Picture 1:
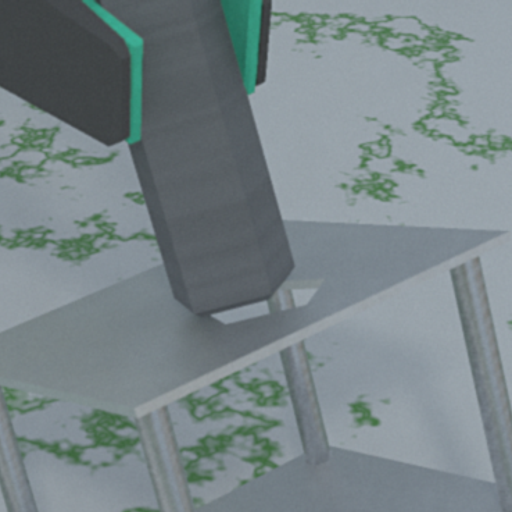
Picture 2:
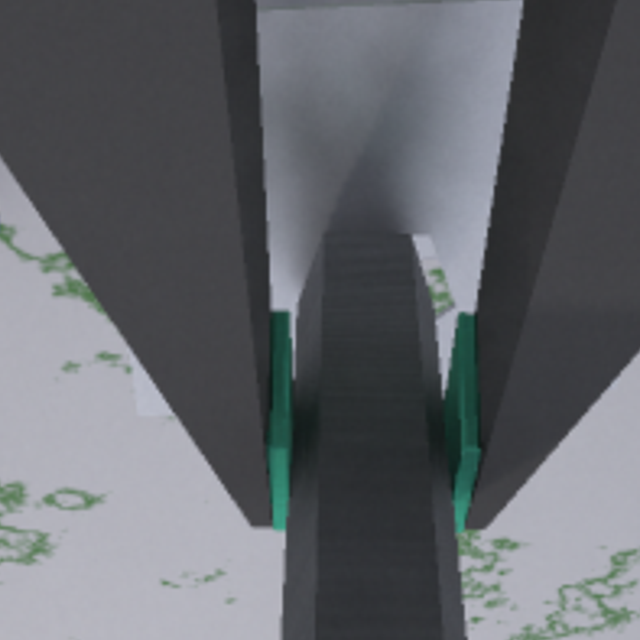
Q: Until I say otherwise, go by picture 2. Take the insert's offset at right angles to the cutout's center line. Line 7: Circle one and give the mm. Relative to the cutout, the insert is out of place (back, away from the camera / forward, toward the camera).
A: Forward, toward the camera, 2.8 mm
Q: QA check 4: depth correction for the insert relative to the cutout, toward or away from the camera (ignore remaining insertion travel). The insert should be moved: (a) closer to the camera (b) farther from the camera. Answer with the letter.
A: b
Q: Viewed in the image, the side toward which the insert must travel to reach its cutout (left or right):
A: Right
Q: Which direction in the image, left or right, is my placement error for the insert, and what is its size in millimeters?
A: Left, 2.9 mm
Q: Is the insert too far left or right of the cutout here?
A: left
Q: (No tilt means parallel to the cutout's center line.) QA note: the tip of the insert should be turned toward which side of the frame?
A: Left
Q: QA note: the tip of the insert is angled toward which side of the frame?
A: Right
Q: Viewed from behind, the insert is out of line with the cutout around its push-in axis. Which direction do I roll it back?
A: Counterclockwise
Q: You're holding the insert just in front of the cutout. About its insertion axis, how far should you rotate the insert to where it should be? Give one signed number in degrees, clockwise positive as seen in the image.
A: -3.2°
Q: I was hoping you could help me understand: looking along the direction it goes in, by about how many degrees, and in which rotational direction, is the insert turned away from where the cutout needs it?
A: 3.2° clockwise
